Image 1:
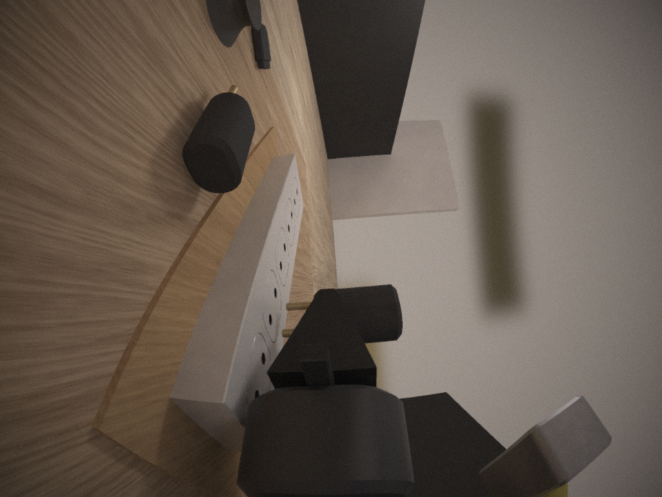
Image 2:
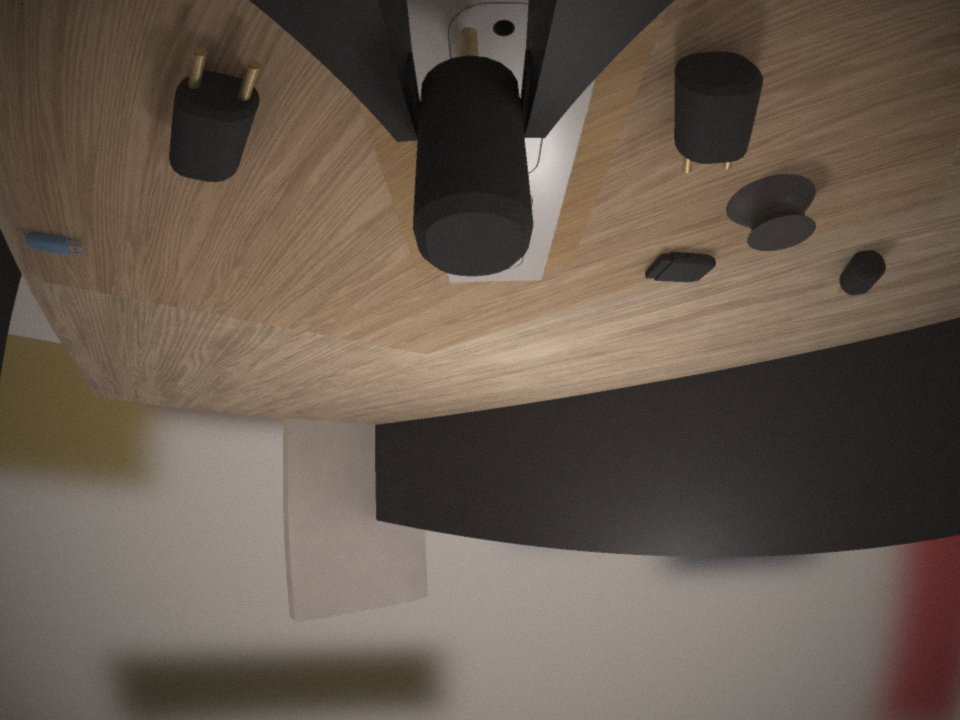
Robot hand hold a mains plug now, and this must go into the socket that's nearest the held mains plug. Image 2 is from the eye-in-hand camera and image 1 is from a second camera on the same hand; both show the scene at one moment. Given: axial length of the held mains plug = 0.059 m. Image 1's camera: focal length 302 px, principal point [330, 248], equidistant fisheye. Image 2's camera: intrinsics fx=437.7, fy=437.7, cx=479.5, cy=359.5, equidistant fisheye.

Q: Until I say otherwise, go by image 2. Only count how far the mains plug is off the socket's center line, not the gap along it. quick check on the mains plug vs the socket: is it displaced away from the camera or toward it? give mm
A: toward the camera, 2.0 mm

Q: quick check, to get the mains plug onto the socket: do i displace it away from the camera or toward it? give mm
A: away from the camera, 2.0 mm

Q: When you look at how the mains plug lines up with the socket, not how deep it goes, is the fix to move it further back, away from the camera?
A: Yes

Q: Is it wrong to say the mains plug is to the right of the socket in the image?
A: Yes
